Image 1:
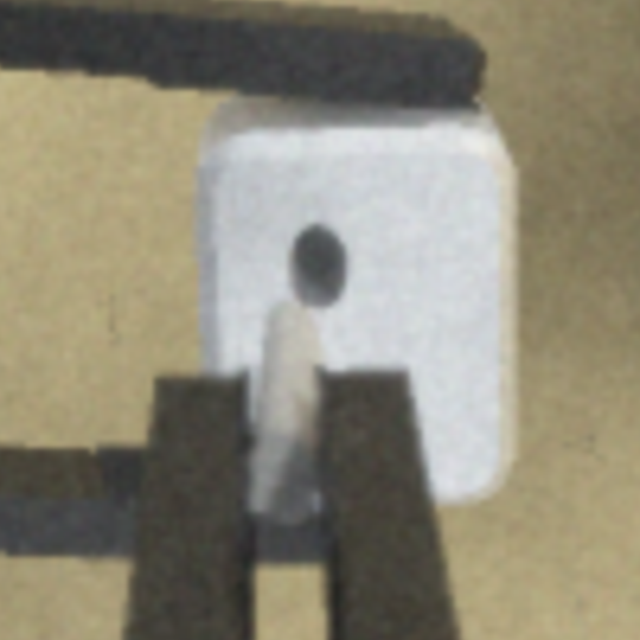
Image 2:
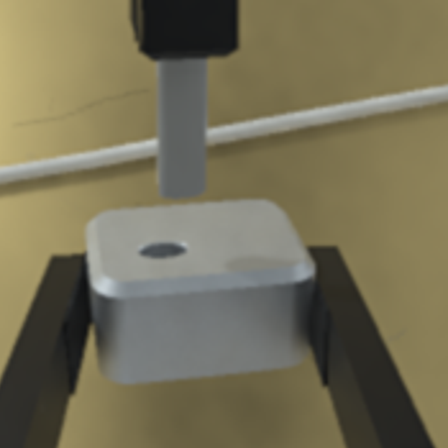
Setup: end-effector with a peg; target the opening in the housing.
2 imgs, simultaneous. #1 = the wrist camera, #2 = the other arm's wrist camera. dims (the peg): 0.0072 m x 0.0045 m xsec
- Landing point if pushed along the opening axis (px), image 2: [182, 255]
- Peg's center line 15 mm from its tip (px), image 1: [288, 411]
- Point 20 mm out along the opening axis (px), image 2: [160, 128]
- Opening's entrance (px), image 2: [163, 249]
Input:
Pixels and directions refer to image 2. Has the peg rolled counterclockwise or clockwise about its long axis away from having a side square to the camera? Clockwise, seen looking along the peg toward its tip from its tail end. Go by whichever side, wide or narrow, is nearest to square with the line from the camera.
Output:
Counterclockwise
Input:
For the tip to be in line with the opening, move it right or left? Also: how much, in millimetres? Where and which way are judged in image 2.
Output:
Left, 3.0 mm
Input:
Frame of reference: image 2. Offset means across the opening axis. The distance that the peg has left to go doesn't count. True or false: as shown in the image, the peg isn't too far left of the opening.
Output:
True
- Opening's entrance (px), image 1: [318, 269]
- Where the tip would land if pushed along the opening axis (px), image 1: [291, 300]
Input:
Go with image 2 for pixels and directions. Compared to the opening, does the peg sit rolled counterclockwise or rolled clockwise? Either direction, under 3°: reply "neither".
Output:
Counterclockwise
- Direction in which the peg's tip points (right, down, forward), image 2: [0.00, 0.88, 0.47]
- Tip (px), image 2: [182, 191]
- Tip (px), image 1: [293, 342]
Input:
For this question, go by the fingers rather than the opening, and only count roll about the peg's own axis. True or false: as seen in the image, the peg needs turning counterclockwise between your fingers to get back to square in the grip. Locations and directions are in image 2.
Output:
False
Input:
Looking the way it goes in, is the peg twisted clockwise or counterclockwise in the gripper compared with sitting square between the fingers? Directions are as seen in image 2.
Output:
It's twisted counterclockwise in the gripper.
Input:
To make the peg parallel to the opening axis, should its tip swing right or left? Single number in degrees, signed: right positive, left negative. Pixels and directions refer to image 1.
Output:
-2.3
